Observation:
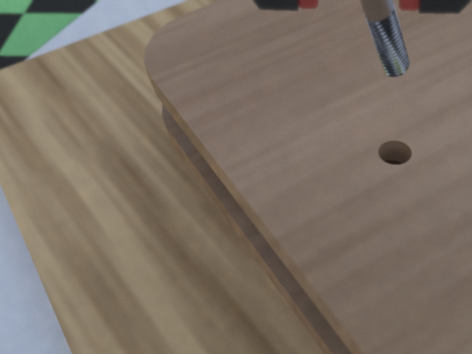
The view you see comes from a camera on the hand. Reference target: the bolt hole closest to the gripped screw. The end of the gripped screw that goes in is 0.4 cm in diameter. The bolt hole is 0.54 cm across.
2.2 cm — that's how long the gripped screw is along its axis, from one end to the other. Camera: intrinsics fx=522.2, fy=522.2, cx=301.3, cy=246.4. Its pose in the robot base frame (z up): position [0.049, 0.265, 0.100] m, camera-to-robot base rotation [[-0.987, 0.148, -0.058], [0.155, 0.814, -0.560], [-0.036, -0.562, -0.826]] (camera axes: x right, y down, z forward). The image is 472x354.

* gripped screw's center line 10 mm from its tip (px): (381, 16)
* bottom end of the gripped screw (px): (396, 67)
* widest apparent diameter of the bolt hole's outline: 34 px
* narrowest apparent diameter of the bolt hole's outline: 24 px
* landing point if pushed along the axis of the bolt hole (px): (388, 129)
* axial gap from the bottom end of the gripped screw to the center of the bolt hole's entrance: 12.2 mm
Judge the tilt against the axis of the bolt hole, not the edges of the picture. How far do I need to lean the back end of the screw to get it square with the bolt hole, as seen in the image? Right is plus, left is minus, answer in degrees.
17°
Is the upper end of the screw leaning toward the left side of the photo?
Yes
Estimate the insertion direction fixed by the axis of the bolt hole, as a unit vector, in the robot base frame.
[0.00, 0.00, -1.00]
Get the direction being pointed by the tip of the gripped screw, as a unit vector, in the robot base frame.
[-0.35, -0.12, -0.93]
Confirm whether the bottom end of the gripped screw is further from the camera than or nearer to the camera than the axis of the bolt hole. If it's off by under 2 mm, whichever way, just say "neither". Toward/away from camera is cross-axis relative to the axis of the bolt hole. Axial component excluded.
further
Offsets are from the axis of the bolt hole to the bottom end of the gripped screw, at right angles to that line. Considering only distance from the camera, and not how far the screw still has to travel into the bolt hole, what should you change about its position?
Move it closer to the camera
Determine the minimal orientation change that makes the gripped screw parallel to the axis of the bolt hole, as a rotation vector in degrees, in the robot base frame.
[7, -21, 0]
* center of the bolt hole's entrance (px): (394, 152)
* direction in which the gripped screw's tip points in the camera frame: [0.36, 0.37, 0.85]
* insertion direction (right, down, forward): [0.04, 0.56, 0.83]
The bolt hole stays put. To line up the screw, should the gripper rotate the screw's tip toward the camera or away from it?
Rotate the tip 14° toward the camera.
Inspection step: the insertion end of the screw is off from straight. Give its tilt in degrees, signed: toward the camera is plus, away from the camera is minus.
-14°
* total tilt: 22°
